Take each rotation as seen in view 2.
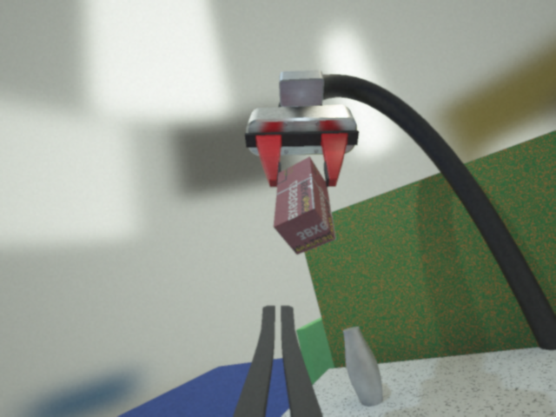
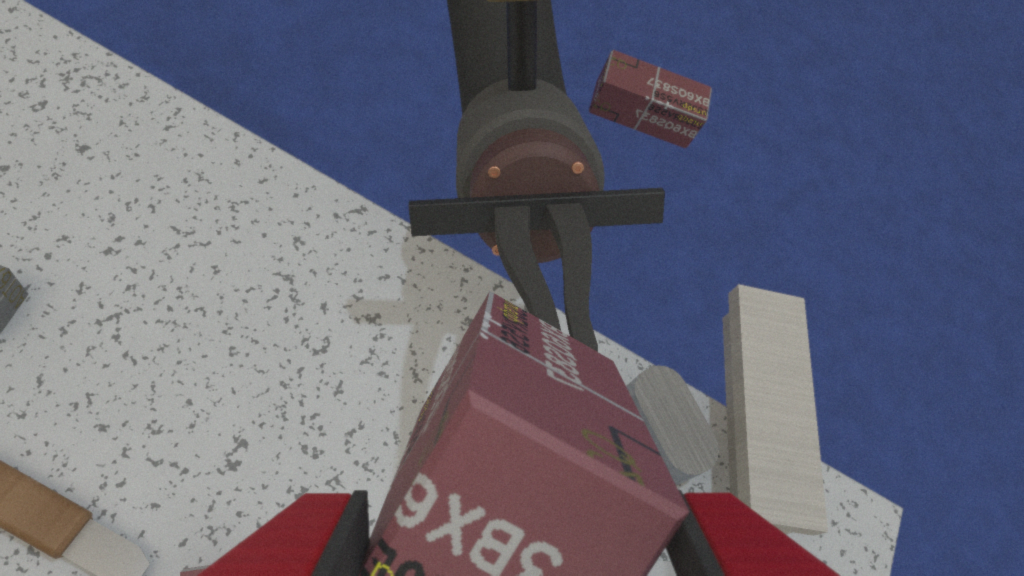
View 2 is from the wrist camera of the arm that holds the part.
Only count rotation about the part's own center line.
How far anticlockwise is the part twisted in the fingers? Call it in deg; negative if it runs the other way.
-30

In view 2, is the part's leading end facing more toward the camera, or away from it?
away
